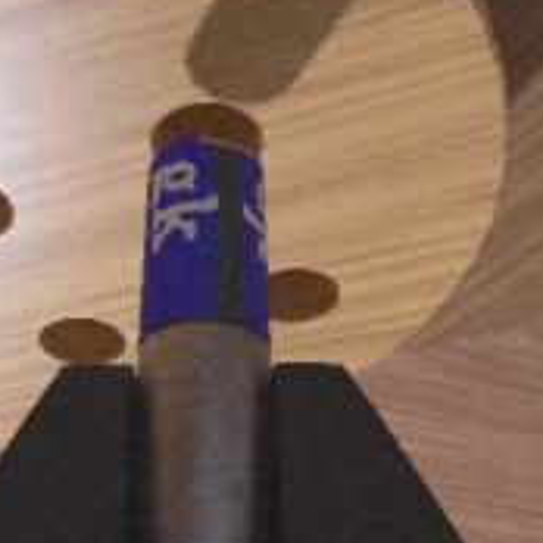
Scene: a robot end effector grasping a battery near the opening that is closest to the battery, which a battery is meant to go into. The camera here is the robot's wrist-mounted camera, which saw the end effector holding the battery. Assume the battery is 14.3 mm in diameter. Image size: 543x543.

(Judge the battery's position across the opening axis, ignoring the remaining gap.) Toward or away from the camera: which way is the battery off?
Toward the camera

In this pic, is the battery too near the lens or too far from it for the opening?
Too near
